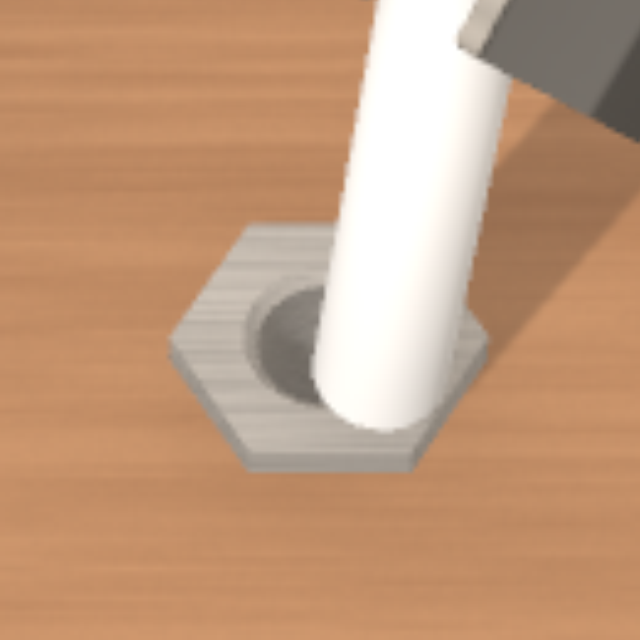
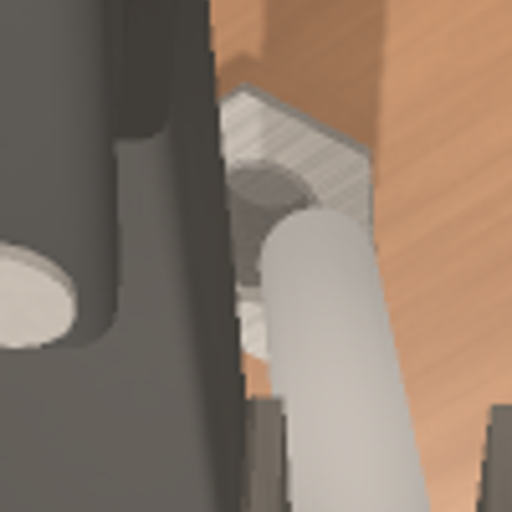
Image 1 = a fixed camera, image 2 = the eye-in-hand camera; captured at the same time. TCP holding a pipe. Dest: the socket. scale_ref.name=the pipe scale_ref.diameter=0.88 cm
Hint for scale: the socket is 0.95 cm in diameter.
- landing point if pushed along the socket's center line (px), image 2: (318, 254)
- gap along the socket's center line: 2 mm
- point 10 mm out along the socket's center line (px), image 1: (331, 247)
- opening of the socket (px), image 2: (254, 232)
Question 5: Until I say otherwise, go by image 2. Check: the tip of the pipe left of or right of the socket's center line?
right
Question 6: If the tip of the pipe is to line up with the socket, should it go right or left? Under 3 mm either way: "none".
left
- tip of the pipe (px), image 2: (317, 264)
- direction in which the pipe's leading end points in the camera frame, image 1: [-0.11, 0.58, 0.81]
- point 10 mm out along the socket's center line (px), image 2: (244, 282)
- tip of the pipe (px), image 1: (380, 370)
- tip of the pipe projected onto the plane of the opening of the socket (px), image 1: (379, 388)
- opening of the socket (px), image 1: (329, 336)
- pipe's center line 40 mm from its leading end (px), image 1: (445, 35)
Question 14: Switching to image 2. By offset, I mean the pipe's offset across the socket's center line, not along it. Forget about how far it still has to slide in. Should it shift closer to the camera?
Yes
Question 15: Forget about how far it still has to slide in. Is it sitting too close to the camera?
No
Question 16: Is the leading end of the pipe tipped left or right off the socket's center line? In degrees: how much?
left, 6.2°
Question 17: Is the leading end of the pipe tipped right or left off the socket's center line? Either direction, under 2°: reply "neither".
left
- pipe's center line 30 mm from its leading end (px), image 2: (346, 450)
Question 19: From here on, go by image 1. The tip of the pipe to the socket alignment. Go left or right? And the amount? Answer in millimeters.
left, 3 mm
